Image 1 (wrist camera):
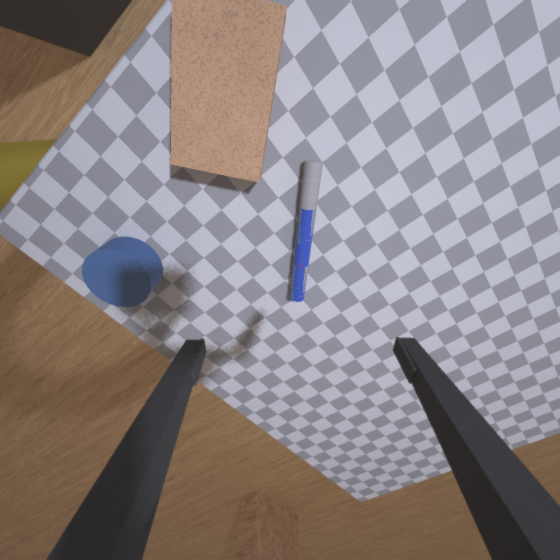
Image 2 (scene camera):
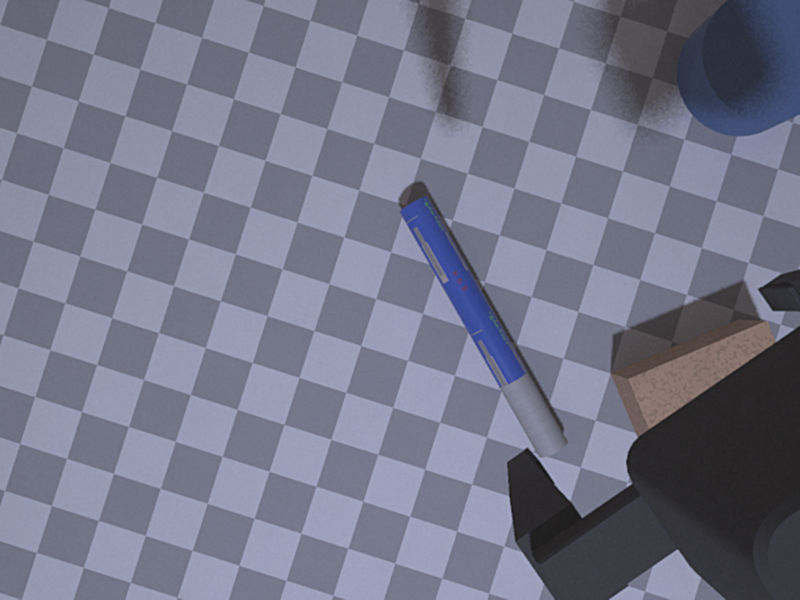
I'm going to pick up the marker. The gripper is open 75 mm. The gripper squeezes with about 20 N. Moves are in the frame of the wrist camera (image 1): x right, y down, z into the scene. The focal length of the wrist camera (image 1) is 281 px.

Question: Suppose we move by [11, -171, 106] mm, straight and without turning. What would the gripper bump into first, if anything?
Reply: The sponge
